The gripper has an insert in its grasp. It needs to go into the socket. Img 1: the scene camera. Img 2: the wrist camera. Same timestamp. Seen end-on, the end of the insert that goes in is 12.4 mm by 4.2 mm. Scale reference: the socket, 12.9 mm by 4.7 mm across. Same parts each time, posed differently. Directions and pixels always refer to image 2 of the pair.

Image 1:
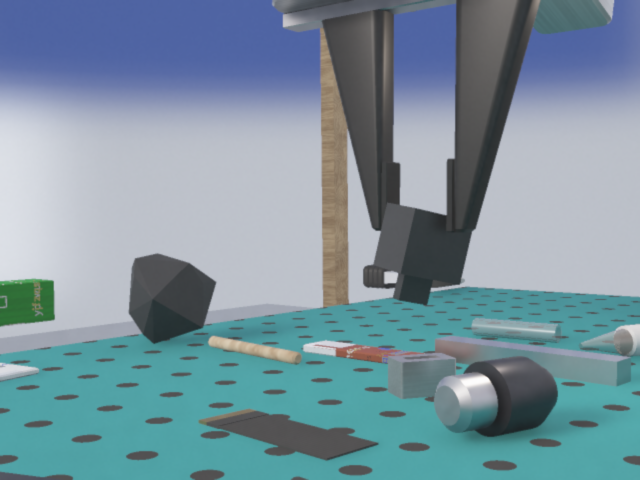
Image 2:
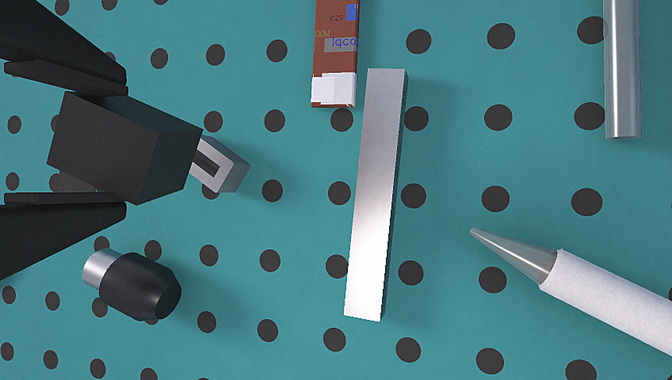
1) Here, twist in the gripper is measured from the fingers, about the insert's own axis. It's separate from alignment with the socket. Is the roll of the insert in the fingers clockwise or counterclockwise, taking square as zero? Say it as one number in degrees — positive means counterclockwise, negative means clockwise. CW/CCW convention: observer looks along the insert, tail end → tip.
-24
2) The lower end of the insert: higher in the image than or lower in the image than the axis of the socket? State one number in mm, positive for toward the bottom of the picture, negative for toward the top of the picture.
-5.8
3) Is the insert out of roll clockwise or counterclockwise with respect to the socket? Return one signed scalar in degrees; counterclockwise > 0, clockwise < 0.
9
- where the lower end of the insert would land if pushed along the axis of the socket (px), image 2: (207, 146)
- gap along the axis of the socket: 19.3 mm

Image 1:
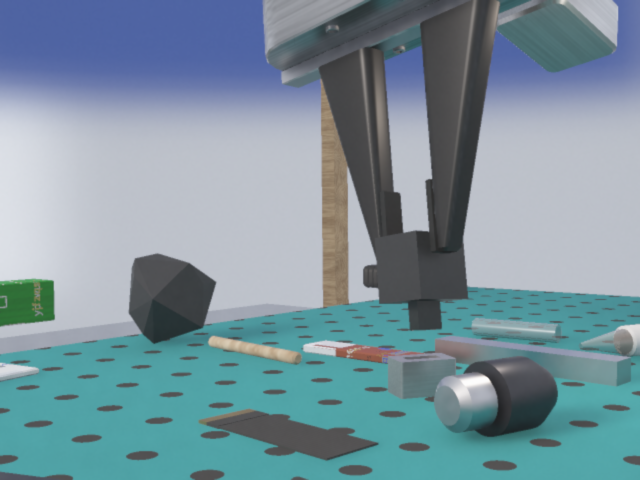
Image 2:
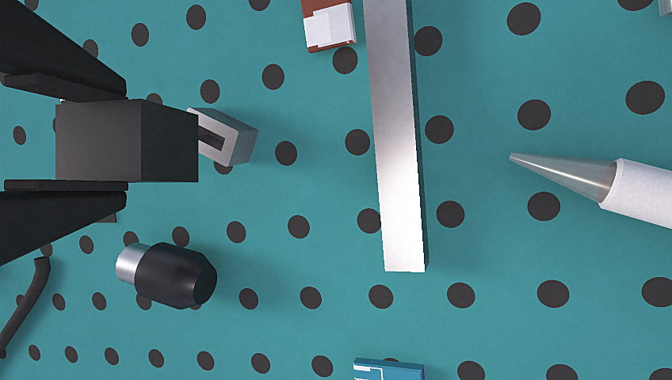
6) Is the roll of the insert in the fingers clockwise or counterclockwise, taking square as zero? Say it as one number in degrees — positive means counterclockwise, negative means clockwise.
0
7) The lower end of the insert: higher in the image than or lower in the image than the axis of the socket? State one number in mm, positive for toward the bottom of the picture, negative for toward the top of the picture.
4.2
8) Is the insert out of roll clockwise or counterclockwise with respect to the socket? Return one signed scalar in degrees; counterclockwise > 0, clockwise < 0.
25
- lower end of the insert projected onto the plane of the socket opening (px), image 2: (202, 150)
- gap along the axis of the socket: 10.5 mm

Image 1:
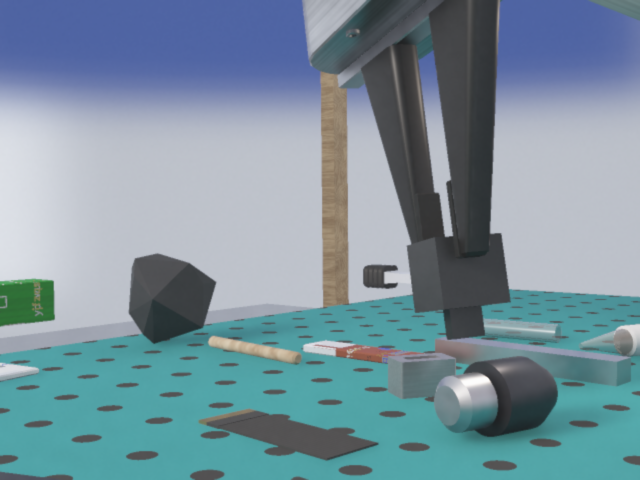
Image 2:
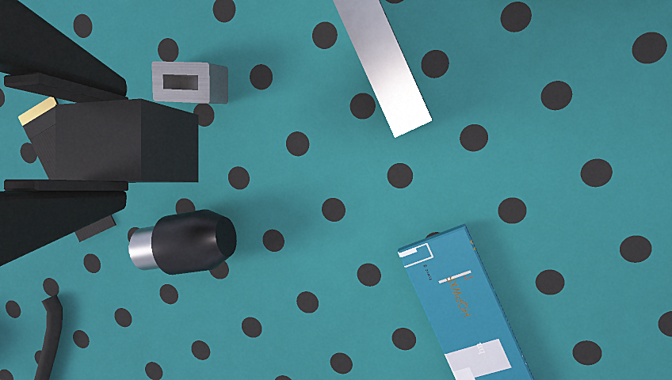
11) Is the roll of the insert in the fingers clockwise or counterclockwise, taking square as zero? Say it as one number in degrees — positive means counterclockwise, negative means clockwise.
0
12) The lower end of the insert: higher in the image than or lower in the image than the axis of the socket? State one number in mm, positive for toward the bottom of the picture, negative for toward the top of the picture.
22.3
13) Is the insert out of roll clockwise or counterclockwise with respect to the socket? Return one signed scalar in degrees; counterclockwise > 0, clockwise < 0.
5
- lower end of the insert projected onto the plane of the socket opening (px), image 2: (198, 149)
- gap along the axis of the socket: 9.8 mm

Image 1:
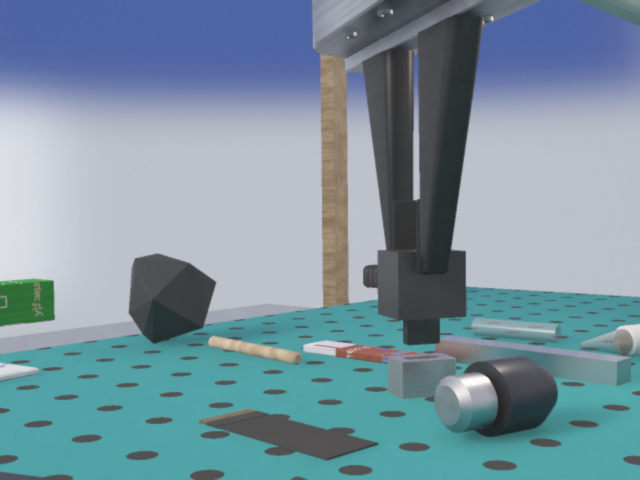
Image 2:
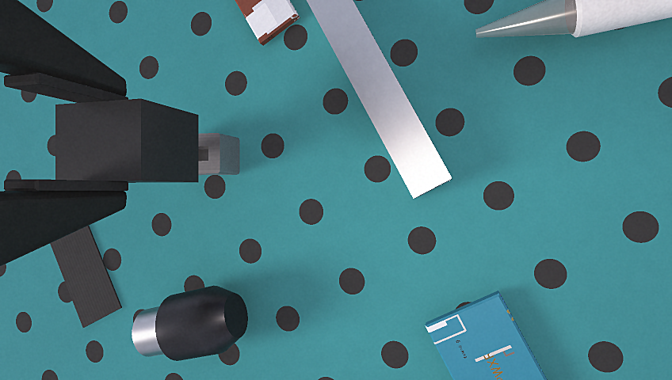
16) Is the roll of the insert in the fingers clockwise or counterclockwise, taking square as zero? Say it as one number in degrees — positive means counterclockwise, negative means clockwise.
0
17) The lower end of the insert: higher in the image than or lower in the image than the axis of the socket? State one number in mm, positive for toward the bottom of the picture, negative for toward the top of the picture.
0.0
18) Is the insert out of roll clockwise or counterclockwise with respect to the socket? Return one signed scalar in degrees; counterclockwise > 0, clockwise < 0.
0
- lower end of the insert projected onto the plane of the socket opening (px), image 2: (191, 153)
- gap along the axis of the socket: 4.9 mm

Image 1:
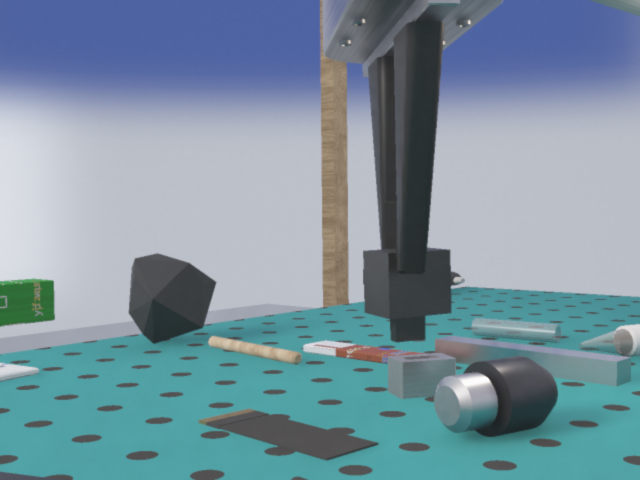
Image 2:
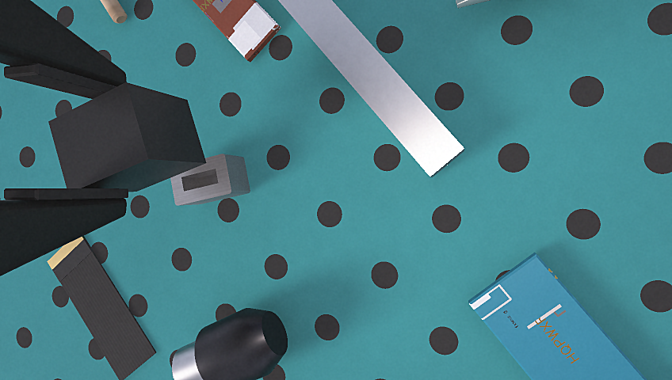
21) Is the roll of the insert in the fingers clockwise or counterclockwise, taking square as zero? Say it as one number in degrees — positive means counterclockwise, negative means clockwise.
18
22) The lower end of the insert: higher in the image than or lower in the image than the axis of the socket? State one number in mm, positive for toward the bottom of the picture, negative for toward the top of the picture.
-9.3
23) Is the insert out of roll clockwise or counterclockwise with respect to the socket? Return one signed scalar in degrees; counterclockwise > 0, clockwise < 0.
7
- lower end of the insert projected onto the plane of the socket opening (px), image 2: (192, 150)
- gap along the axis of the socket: 4.7 mm

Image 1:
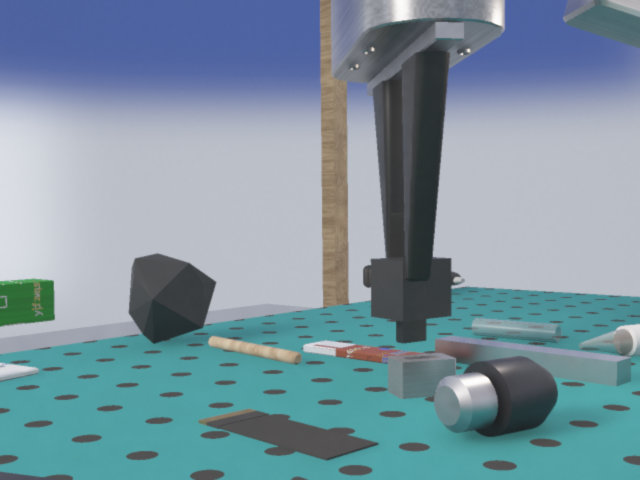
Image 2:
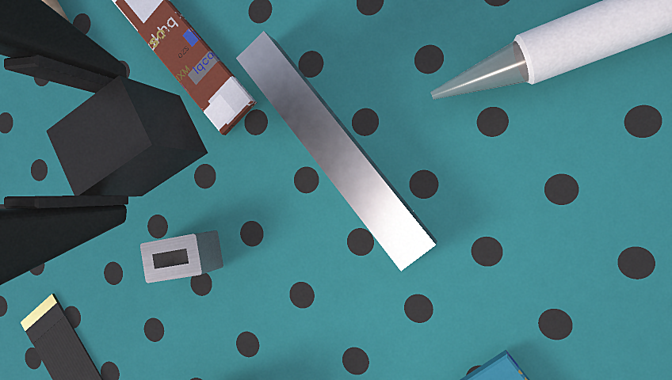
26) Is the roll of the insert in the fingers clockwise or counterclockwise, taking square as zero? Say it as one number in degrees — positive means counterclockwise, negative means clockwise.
29
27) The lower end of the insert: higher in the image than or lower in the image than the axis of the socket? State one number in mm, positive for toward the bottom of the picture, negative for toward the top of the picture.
-34.2
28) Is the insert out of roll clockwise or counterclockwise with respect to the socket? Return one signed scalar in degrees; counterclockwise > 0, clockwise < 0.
18
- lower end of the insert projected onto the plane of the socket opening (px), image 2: (182, 149)
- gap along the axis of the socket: 0.1 mm
